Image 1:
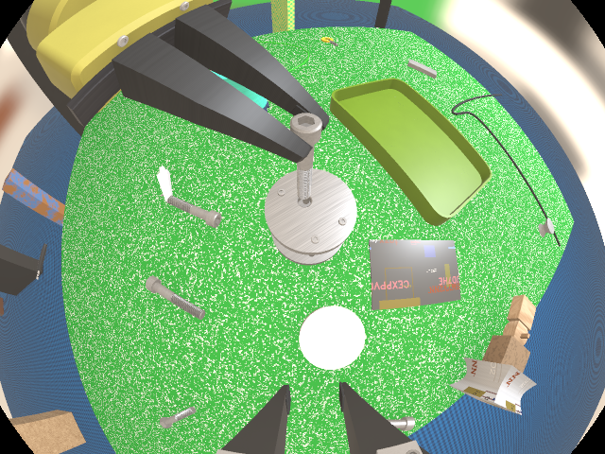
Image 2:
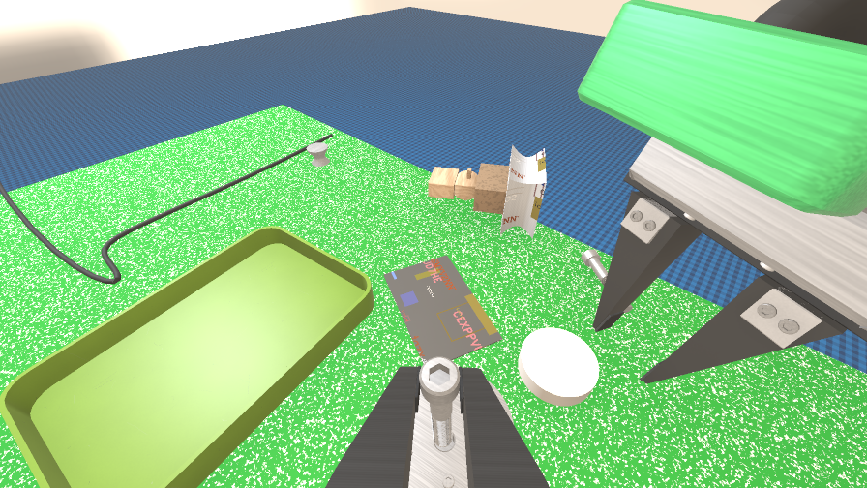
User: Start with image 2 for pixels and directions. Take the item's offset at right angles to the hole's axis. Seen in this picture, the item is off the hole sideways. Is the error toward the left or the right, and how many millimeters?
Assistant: Toward the left, 0.8 mm
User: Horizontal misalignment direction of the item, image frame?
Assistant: left
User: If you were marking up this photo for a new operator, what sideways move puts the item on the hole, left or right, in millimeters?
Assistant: Right, 0.8 mm
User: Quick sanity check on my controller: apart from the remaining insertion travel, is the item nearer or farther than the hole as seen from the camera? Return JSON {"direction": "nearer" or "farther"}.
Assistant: {"direction": "nearer"}
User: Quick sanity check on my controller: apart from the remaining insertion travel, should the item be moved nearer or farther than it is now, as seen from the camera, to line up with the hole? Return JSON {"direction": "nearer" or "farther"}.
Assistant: {"direction": "farther"}
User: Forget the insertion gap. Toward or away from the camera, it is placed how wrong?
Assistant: Too much toward the camera
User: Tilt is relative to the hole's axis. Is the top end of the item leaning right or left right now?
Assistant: Left
